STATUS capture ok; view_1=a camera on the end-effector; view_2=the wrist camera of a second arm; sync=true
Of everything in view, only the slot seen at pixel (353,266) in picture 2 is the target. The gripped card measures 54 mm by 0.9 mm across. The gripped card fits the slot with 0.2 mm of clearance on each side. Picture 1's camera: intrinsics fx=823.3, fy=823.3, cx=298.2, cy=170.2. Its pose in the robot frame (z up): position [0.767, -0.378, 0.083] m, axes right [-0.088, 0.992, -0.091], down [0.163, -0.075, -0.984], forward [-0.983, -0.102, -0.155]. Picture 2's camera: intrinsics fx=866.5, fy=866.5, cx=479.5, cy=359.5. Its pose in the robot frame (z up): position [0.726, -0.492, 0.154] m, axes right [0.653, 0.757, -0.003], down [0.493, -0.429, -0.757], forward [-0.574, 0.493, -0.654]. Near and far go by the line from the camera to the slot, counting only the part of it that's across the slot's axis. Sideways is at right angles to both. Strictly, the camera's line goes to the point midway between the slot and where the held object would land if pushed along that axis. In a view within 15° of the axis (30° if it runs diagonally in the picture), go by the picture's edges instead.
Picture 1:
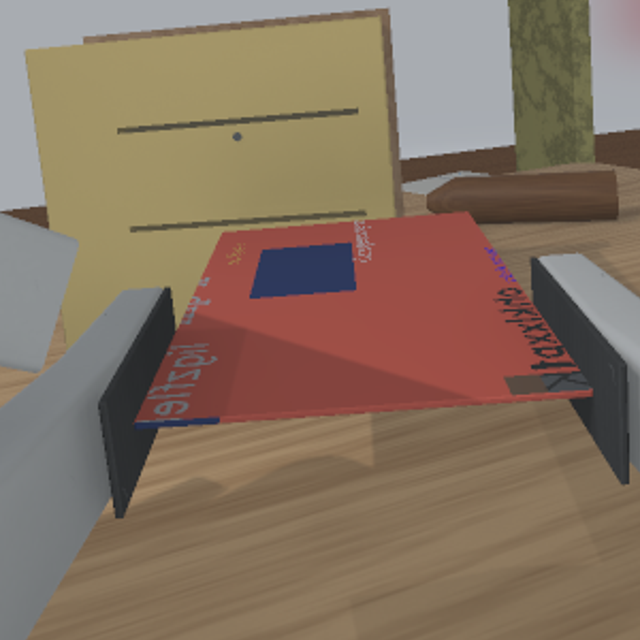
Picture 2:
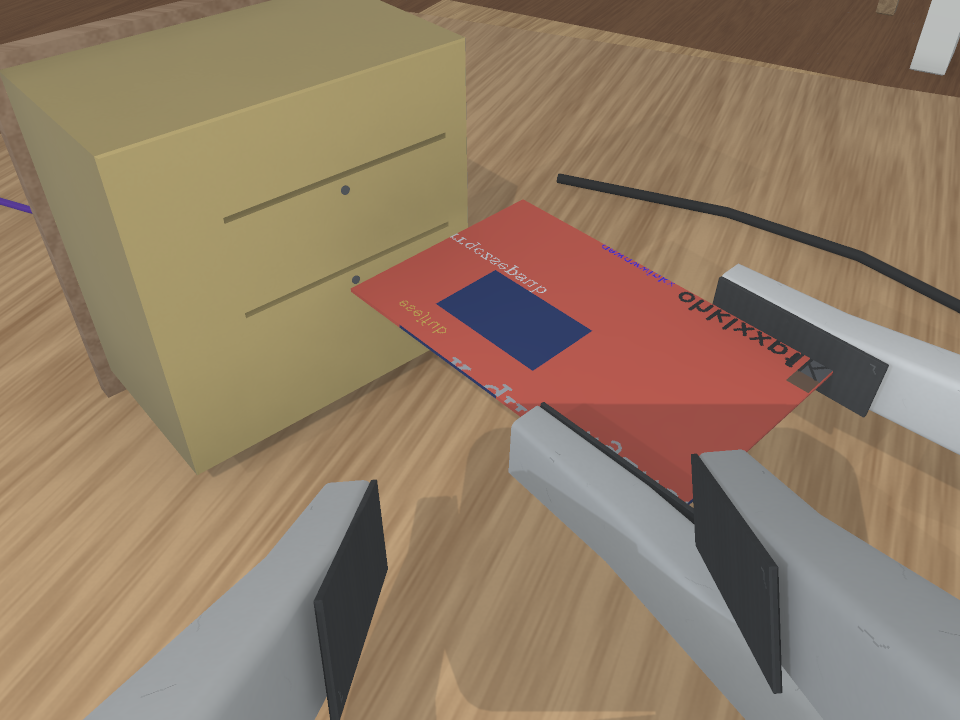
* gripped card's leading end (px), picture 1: (344, 223)
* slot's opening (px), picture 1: (246, 221)
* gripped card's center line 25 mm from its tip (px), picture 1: (347, 257)
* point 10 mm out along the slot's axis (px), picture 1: (239, 231)
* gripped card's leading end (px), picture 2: (442, 241)
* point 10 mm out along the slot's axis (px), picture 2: (380, 286)
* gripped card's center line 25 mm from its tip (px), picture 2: (518, 290)
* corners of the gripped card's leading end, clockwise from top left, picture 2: (355, 285), (518, 200), (518, 203), (355, 288)
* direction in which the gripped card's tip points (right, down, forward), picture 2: [-0.69, -0.50, 0.52]
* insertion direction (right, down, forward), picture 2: [-0.65, -0.49, 0.57]
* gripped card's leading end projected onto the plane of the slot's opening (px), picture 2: (432, 235)
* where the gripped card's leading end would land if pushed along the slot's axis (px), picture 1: (344, 219)
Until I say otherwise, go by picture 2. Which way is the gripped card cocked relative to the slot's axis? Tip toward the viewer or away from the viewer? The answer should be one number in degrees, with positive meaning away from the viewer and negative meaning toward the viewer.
-3
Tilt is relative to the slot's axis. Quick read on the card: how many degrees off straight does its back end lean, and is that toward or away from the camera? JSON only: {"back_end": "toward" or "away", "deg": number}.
{"back_end": "away", "deg": 3}
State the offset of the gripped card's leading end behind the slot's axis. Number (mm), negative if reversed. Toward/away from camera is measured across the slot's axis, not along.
15.4
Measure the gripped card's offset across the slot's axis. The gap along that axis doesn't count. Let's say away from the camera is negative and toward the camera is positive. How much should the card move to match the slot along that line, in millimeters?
+15.4 mm
